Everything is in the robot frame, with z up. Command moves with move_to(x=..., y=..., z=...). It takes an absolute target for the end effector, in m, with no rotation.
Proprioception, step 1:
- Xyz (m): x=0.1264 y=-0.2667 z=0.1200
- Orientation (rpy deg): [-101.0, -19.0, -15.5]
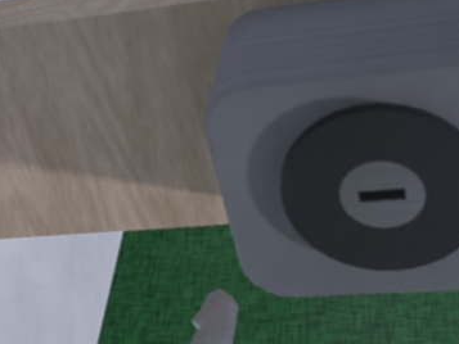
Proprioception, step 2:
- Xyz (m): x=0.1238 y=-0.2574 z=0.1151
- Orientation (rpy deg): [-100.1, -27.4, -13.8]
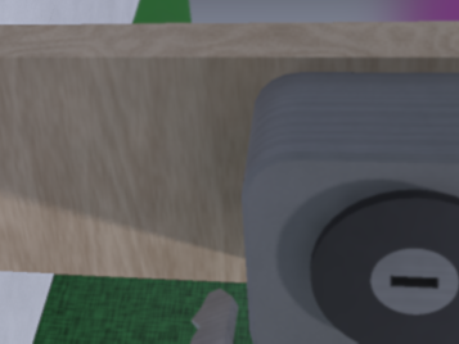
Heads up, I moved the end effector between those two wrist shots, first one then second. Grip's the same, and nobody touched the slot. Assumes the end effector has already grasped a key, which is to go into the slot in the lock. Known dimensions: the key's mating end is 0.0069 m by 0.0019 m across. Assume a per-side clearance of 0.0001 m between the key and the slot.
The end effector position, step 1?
x=0.1264 y=-0.2667 z=0.1200
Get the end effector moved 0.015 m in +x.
move_to(x=0.1388, y=-0.2574, z=0.1151)
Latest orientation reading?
[-100.1, -27.4, -13.8]
